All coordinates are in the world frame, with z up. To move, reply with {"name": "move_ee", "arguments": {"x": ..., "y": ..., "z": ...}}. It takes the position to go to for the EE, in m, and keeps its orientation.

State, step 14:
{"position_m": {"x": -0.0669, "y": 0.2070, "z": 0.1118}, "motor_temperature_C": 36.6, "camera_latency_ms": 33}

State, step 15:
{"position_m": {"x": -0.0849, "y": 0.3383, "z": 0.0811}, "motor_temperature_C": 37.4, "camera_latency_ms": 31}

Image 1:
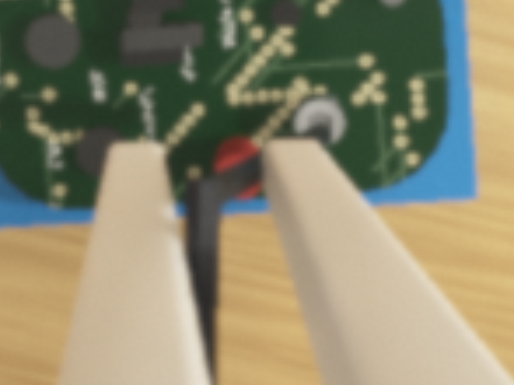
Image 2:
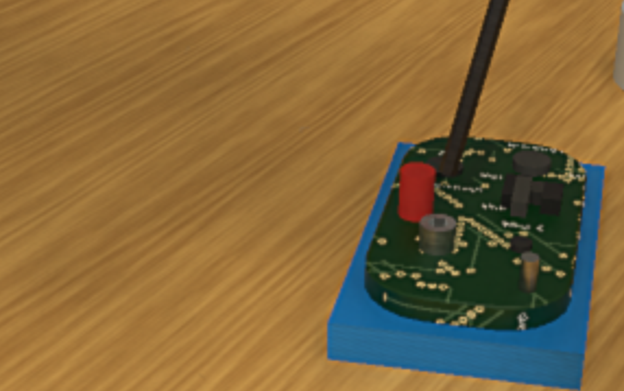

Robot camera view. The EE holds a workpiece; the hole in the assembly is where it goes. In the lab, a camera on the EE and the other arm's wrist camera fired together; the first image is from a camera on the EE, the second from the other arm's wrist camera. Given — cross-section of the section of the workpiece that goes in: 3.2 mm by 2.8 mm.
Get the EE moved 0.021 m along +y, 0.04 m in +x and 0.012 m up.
{"name": "move_ee", "arguments": {"x": -0.0449, "y": 0.3593, "z": 0.0931}}
